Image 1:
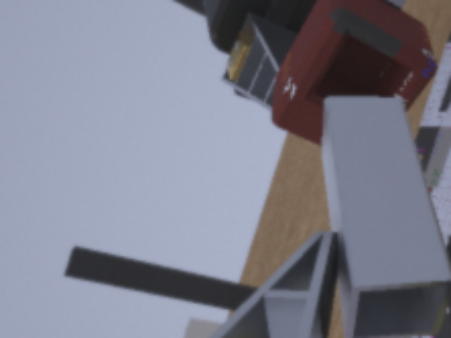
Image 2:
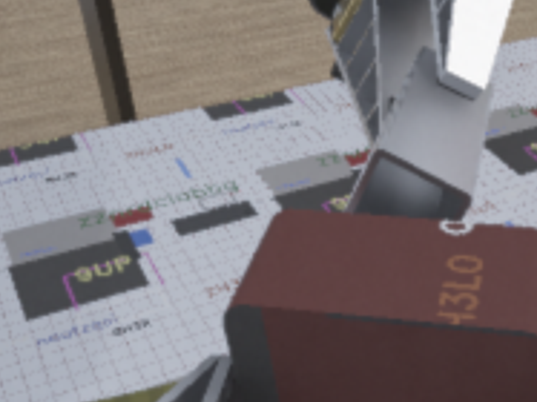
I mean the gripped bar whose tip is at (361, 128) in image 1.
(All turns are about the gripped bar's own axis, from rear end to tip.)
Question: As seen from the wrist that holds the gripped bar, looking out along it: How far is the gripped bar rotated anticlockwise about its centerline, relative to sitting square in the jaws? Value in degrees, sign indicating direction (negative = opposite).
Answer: -6.5
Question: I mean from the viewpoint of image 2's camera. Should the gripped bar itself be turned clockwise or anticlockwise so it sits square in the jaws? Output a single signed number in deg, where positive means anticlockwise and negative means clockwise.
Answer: -6.5
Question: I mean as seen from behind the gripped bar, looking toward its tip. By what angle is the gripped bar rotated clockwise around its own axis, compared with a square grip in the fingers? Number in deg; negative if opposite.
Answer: 6.5
